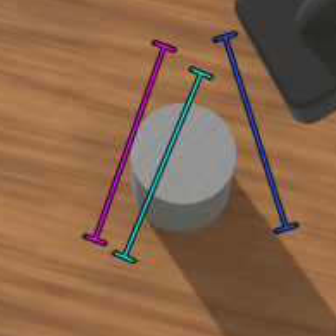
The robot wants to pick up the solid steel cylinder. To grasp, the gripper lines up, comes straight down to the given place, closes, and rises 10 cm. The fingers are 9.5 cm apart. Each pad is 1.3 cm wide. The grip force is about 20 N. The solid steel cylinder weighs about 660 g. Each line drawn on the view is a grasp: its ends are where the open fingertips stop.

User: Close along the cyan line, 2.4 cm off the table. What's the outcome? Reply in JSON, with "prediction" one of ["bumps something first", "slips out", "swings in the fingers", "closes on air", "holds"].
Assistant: {"prediction": "holds"}
